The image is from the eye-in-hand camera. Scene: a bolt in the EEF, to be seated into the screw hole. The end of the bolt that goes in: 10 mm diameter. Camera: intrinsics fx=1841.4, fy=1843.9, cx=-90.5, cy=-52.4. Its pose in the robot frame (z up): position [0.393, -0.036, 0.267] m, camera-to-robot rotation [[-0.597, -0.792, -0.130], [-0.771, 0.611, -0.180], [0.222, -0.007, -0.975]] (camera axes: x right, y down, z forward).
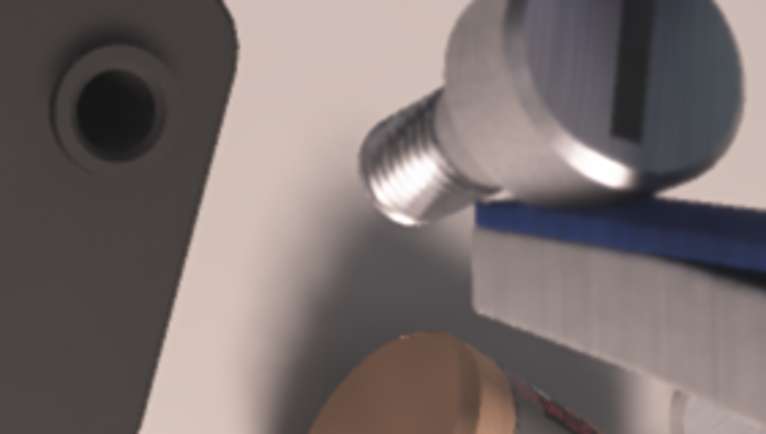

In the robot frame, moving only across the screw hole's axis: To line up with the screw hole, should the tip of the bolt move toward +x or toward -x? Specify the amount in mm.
1 mm -x
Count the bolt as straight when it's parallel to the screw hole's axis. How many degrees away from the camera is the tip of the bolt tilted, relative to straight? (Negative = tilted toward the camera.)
5°
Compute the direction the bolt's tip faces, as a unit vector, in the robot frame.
[-0.27, 0.20, -0.94]
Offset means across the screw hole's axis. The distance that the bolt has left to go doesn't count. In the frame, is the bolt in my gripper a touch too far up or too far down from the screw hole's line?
up
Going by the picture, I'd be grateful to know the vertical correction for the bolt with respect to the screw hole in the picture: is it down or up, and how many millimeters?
Down, 1 mm
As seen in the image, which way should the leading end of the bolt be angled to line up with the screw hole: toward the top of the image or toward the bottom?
top
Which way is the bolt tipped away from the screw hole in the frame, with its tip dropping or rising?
dropping
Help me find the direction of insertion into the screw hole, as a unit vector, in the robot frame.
[0.00, 0.00, -1.00]
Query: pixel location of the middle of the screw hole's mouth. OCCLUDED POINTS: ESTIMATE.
(119,111)
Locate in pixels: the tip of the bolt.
(407,171)
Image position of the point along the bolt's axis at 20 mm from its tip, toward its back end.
(523,112)
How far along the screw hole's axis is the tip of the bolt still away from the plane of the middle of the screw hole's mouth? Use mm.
77 mm
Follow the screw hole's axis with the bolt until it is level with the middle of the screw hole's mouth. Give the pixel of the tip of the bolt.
(118,105)
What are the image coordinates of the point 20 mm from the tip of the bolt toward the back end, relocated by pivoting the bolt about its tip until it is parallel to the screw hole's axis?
(532,200)
